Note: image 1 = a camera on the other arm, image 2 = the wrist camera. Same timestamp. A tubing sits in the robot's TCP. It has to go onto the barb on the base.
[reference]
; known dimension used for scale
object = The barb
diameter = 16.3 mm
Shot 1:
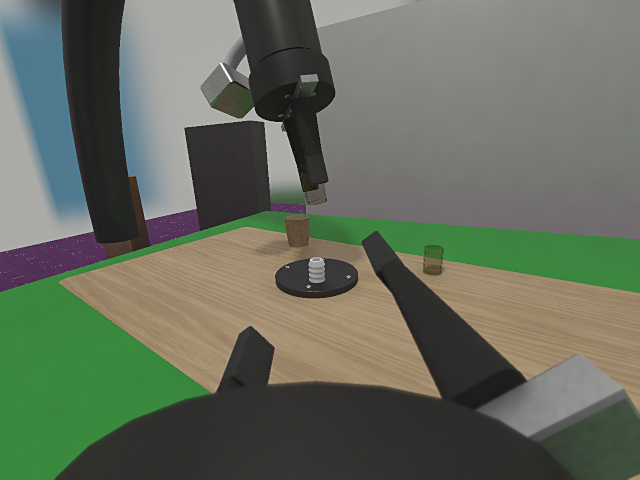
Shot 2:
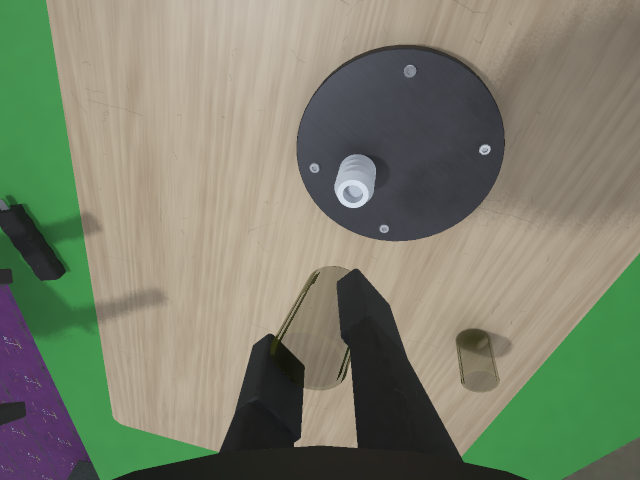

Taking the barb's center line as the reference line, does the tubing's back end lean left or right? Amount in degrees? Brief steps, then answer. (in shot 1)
Leading end at (317,202)
10 mm back along its center line: (315,191)
If it were straight, that would be at (316,191)
The difference has a component of 1.7 px left
At about 1.11 px/mm, that's 1.7 / 1.11 = 1.5 mm
Its back end leans asin(1.5 / 10) = 9° that way, so its leading end points right
Final answer: Left, 9 degrees
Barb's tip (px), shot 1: (316,259)
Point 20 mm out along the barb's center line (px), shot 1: (315,239)
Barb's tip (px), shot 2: (352,194)
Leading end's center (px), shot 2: (336,293)
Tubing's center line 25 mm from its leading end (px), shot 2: (312,351)
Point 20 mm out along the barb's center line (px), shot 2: (347,220)
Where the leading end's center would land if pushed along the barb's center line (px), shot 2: (355,199)
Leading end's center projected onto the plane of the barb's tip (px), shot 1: (319,259)
